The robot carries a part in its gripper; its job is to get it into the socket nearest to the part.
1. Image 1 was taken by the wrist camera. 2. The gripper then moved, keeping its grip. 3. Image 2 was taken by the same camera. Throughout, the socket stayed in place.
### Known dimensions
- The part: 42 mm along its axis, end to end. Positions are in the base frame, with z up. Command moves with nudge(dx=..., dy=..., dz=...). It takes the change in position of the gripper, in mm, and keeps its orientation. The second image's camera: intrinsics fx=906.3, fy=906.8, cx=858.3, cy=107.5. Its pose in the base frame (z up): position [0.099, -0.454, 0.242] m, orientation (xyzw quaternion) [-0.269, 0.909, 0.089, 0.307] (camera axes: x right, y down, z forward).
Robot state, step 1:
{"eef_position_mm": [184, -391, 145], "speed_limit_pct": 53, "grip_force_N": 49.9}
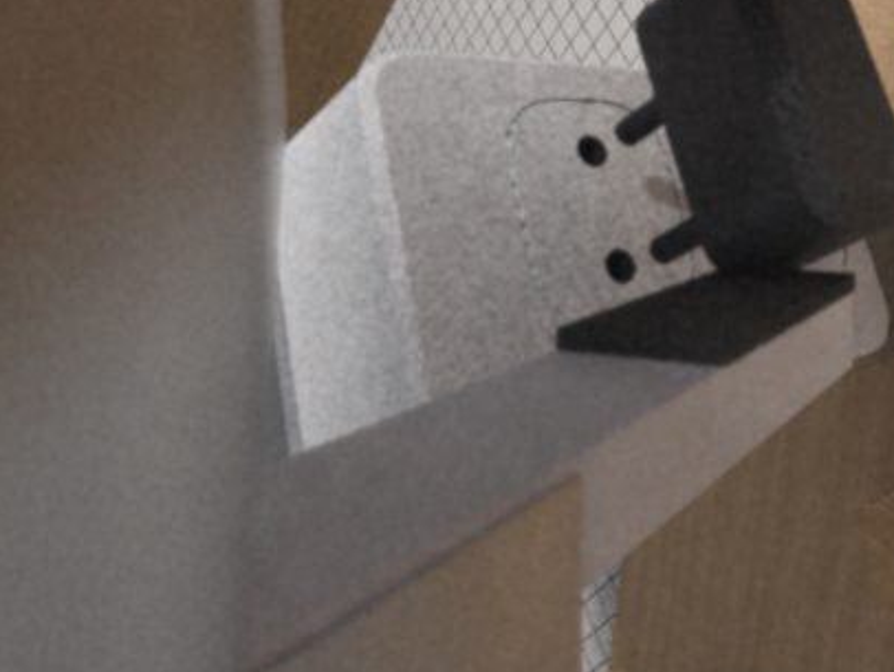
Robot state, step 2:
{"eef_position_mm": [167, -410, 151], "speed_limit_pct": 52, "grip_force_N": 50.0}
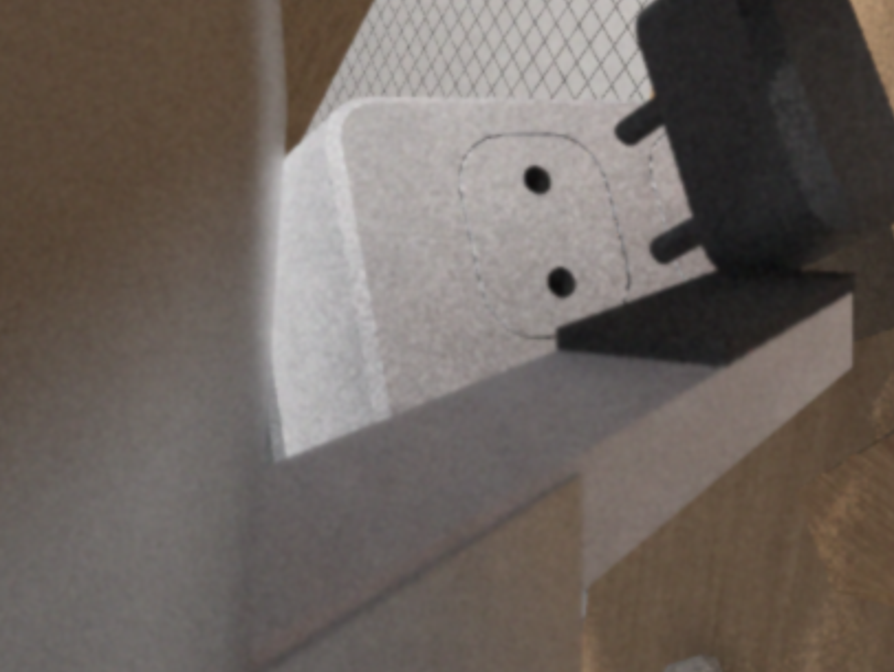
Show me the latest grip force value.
50.0 N
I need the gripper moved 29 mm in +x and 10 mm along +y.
nudge(dx=29, dy=10, dz=0)
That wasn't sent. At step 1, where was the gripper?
[184, -391, 145]
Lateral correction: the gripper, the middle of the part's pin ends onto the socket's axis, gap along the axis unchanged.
nudge(dx=3, dy=-2, dz=-5)
